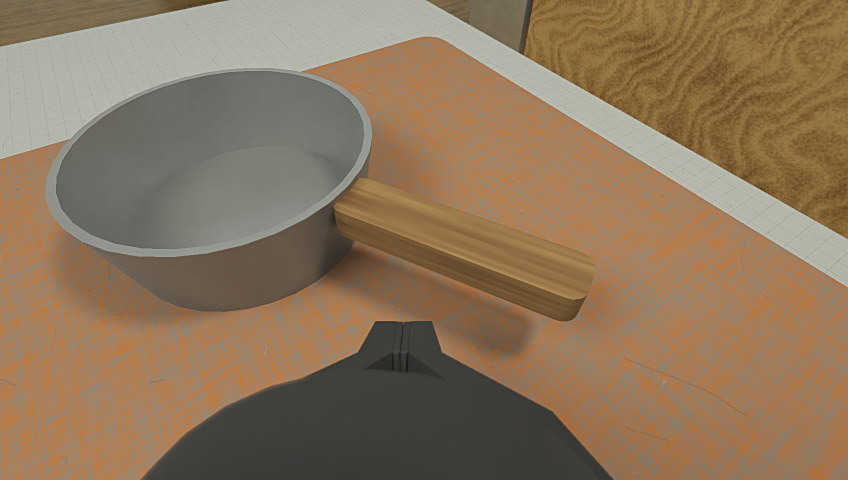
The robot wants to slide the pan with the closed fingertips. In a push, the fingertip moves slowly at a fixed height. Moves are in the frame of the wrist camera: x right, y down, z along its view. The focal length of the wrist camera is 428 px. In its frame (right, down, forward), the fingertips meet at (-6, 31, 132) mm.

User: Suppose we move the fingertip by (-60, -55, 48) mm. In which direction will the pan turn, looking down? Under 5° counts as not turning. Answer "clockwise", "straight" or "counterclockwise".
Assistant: straight

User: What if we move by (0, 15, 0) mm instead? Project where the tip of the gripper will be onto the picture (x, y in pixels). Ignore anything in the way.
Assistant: (403, 388)

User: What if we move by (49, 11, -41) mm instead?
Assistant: (622, 439)

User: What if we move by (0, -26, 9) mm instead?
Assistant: (405, 254)
